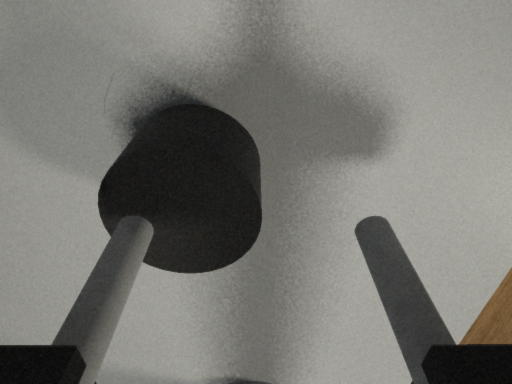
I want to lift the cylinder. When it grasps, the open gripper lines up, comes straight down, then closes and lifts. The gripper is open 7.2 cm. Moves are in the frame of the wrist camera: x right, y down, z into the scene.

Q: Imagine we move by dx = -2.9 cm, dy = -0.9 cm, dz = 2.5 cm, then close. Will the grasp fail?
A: No

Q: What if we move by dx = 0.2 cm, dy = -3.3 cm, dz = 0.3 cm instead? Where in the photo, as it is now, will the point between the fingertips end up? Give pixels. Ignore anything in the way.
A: (259, 138)

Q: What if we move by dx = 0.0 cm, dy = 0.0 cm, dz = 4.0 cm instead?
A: (254, 218)
